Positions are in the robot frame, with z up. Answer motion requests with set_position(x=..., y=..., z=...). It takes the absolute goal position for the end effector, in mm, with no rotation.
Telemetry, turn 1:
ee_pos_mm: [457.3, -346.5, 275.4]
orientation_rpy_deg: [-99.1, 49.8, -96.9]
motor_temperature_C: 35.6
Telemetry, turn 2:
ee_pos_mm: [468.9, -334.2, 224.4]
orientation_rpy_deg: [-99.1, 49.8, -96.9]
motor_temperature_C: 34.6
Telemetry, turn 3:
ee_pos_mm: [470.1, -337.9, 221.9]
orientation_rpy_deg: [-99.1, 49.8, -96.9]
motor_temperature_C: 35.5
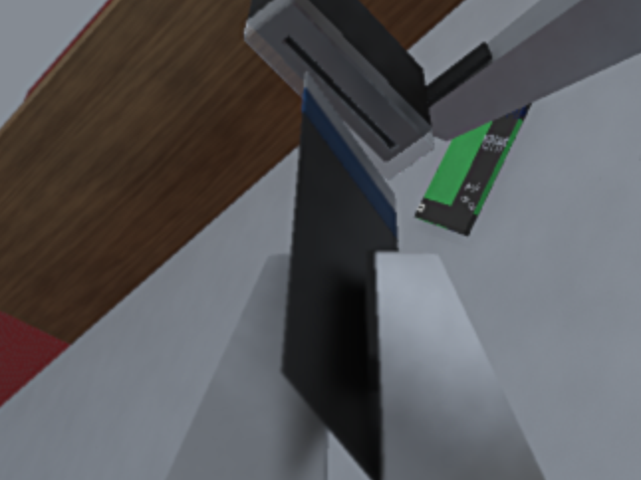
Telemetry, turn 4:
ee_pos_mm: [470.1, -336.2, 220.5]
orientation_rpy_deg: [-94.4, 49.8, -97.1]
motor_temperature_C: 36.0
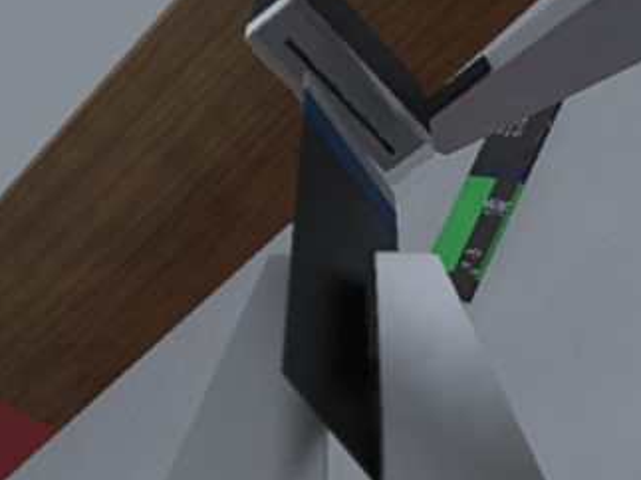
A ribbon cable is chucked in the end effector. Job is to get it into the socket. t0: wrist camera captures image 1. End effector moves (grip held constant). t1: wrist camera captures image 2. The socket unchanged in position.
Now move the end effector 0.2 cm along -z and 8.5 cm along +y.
set_position(x=470.1, y=-251.2, z=218.5)
